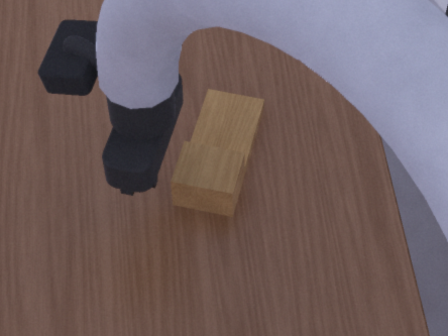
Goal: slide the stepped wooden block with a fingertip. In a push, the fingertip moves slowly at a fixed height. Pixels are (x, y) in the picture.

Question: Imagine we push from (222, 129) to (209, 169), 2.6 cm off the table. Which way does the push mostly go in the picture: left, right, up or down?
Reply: down

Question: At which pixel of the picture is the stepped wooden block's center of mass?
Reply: (215, 159)

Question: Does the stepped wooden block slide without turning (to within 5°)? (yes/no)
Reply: yes
